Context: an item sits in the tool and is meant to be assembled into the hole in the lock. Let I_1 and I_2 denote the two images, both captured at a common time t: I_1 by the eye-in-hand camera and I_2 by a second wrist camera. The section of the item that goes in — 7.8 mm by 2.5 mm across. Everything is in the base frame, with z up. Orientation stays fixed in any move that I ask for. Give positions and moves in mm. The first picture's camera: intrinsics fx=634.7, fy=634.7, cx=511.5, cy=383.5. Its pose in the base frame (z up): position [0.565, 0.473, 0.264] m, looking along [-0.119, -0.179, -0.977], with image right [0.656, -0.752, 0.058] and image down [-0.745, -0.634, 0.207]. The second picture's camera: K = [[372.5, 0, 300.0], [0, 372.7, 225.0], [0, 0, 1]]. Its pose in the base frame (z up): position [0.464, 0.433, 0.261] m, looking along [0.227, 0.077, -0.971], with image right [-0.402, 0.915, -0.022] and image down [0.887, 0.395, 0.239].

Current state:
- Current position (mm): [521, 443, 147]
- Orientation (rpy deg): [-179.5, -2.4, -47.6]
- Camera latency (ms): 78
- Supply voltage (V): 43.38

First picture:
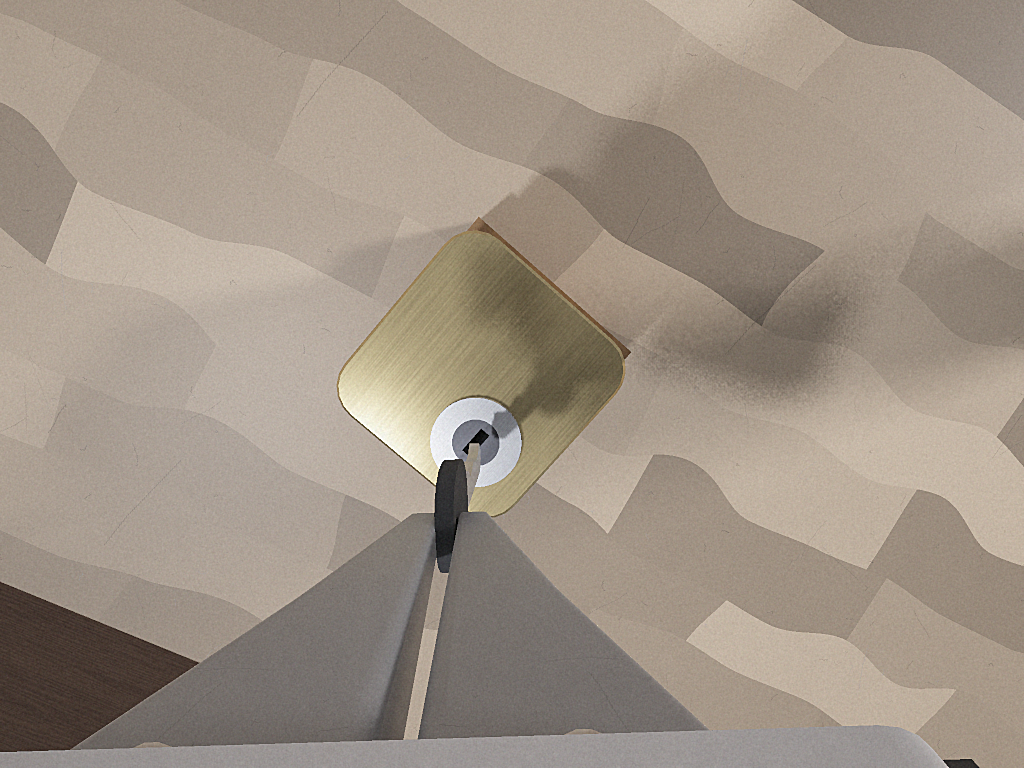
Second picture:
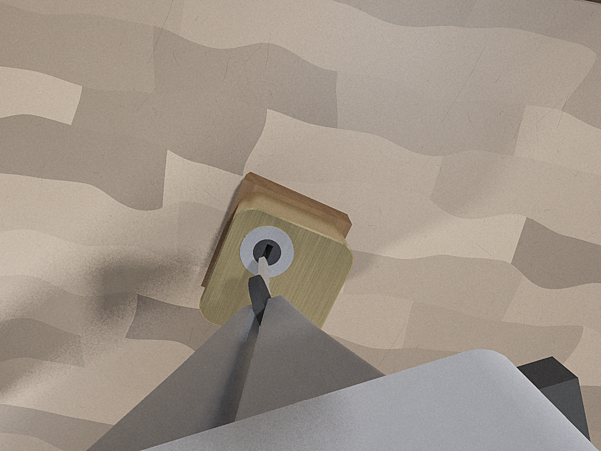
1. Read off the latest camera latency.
78 ms
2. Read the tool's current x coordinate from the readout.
521 mm
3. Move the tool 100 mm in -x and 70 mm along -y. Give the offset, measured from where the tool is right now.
[-100, -70, 0]
